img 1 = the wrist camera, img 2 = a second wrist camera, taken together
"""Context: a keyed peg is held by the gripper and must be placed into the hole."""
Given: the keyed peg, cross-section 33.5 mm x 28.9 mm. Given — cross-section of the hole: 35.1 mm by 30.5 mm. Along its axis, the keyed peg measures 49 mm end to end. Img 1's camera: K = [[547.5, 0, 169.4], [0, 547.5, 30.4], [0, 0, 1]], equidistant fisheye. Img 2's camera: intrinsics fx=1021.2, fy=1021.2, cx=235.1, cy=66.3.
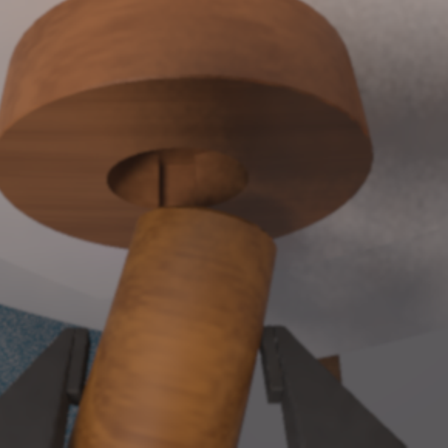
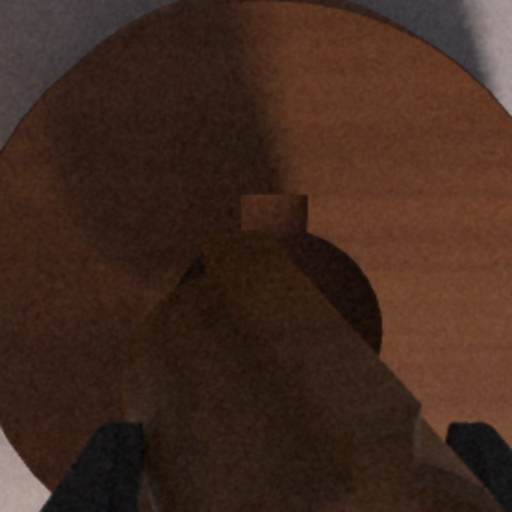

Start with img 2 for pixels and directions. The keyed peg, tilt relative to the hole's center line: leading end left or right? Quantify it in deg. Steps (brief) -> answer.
Leading end at [231, 371]
30 mm back along its center line: [304, 502]
If it were straight, that would be at [230, 503]
The difference has a component of 74.3 px right
At about 10.06 px/mm, that's 74.3 / 10.06 = 7.4 mm
Its back end leans asin(7.4 / 30) = 14° that way, so its leading end points left
Final answer: 14° left

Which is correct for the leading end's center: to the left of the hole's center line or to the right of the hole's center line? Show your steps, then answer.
Leading end at [231, 371], hole at [273, 332]
Gap along the axis ≈ 12.3 mm
Pushed straight in, it lands at [231, 333]
Its miss has a component of 41.9 px left
Scale that way ≈ 7.15 px/mm
Offset = 41.9 / 7.15 = 5.9 mm
Final answer: Left

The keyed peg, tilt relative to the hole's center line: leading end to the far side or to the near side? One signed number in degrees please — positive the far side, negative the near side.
-2

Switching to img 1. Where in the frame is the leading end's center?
[207, 235]

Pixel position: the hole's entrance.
[177, 182]

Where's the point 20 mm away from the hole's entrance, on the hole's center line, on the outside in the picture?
[179, 271]

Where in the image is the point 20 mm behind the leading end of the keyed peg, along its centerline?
[184, 327]

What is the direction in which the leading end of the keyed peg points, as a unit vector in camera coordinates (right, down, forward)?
[0.24, -0.71, 0.66]

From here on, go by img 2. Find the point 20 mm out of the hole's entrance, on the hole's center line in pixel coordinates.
[279, 398]

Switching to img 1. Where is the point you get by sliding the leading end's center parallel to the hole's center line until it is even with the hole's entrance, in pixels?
[205, 182]
